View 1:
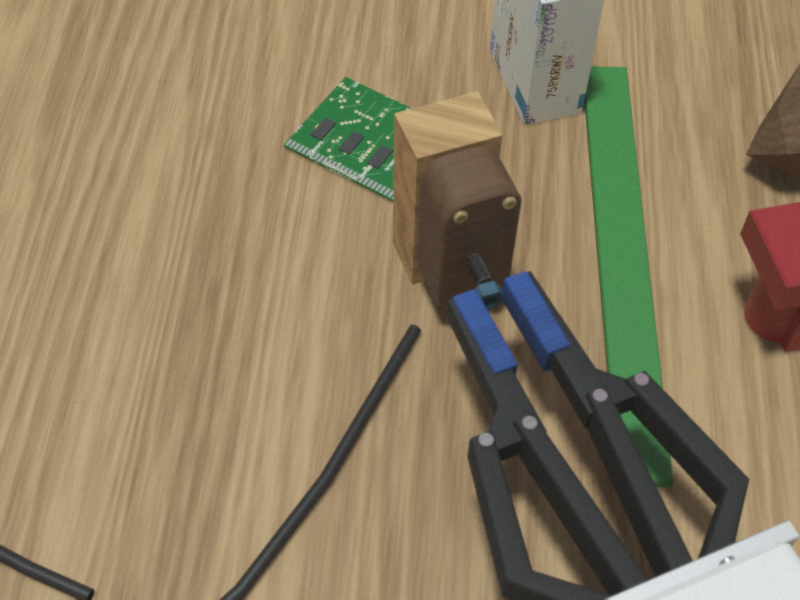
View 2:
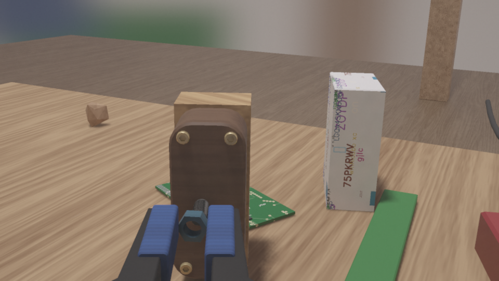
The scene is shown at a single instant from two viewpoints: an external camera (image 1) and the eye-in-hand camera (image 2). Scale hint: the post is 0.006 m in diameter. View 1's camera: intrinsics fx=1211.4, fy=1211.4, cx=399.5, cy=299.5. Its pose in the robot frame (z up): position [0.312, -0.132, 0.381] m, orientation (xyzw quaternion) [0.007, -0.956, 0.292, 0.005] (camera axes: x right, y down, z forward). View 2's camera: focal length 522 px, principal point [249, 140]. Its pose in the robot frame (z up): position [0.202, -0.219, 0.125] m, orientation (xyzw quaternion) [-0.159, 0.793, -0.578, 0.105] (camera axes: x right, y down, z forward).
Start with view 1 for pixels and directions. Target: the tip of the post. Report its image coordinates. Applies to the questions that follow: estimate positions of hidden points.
[484, 283]

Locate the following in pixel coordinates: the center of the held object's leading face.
[484, 290]

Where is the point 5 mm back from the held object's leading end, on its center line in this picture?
[489, 301]

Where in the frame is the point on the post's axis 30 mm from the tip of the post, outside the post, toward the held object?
[519, 353]

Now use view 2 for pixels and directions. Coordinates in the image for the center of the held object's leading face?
[194, 222]

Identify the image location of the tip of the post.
[198, 218]

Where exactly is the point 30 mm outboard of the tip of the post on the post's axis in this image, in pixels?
[188, 263]

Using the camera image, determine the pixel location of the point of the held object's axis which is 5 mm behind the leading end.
[192, 229]

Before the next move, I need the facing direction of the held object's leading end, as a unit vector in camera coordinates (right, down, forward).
[0.07, -0.30, 0.95]

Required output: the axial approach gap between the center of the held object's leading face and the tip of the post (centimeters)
0.26 cm

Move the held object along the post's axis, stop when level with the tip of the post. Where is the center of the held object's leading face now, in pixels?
[195, 219]

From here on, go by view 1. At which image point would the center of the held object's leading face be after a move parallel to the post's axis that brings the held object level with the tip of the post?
[482, 284]

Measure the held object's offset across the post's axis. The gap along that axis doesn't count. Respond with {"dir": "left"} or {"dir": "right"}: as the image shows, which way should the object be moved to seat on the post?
{"dir": "right"}

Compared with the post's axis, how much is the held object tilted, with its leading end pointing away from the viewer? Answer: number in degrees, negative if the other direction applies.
+1
